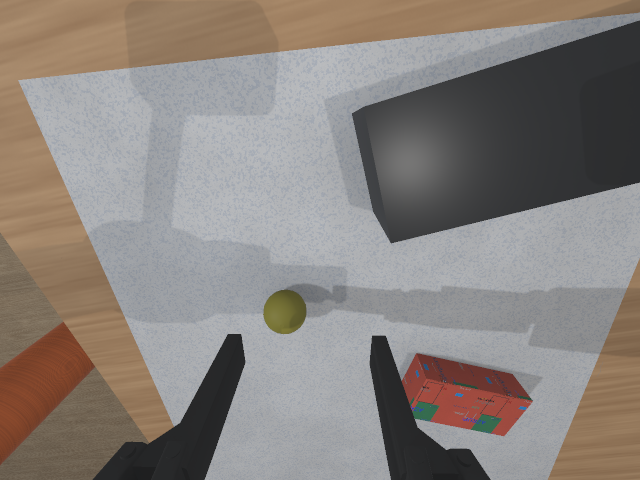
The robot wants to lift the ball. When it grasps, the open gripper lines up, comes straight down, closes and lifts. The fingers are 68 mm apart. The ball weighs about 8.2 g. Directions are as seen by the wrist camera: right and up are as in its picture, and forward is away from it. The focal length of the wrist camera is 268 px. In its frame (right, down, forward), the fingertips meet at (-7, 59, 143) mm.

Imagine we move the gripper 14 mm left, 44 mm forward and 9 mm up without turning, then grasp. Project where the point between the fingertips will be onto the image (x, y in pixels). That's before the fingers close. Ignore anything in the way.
(289, 310)

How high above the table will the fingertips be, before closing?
14 mm

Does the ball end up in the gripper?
Yes.
